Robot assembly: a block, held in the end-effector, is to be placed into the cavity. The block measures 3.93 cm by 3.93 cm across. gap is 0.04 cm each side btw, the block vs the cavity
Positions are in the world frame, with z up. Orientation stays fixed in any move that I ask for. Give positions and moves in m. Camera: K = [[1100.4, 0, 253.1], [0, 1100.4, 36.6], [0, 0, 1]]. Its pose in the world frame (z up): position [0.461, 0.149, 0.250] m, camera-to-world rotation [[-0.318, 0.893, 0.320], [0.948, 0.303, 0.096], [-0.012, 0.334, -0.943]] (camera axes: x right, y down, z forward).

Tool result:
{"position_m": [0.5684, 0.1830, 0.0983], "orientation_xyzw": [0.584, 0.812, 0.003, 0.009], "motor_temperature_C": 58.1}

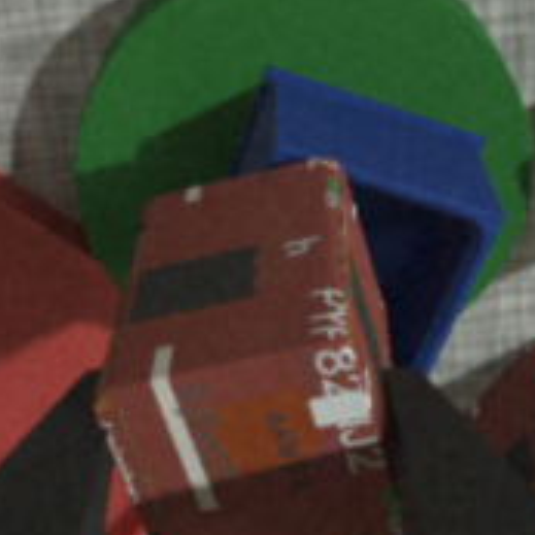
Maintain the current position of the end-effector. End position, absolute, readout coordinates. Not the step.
[0.5684, 0.1830, 0.0983]
